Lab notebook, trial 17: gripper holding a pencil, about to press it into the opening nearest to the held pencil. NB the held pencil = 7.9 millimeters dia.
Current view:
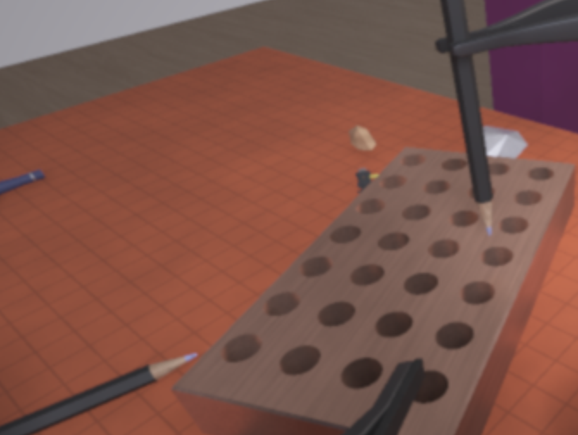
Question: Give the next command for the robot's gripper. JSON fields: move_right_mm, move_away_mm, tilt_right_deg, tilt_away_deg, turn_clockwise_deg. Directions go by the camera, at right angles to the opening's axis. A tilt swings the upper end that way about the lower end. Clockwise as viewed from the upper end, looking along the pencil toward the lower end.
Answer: {"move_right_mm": 2.1, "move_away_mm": -5.0, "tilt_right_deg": 3, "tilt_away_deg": -6, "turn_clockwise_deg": 0}
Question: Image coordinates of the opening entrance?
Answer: (496, 256)
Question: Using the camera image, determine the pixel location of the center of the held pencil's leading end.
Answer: (489, 234)
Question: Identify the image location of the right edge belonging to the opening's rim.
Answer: (513, 254)
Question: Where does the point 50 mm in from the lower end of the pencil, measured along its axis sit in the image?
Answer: (470, 115)
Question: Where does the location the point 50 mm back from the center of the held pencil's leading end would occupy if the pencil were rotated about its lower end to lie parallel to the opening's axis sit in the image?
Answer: (478, 120)
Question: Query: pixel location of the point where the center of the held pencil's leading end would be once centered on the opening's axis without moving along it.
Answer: (495, 241)
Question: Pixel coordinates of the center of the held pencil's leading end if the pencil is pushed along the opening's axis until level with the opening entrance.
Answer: (491, 249)
